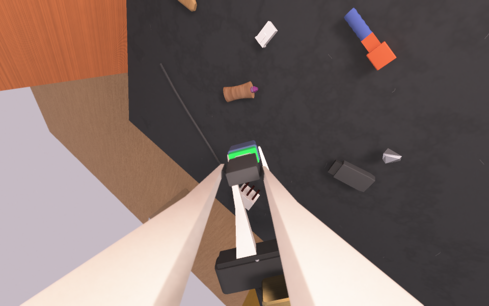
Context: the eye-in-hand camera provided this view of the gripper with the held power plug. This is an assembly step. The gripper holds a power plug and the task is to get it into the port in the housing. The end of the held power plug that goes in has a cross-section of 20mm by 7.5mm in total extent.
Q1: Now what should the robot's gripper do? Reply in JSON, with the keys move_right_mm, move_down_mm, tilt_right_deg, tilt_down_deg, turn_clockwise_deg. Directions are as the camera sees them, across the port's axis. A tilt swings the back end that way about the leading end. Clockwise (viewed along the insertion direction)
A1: {"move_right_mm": 0.0, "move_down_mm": 0.1, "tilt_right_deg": 0, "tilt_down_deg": 0, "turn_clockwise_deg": 0}
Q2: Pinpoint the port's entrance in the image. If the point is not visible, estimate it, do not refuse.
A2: [243, 158]
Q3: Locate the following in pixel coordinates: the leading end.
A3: [243, 159]
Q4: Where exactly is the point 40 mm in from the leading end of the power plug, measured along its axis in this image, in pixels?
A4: [243, 172]
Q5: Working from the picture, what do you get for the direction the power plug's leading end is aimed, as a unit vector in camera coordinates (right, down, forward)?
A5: [0.01, -0.22, 0.98]
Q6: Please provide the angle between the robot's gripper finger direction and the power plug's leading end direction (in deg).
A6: 0.1°
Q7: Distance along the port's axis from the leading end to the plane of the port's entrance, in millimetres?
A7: Unclear when looking along the axis: roughly 0 to 18 mm. A look from the side would settle it.
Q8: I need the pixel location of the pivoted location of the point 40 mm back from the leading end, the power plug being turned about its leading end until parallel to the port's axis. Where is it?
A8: [243, 172]
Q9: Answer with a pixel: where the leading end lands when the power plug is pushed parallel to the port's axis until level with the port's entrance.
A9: [243, 158]
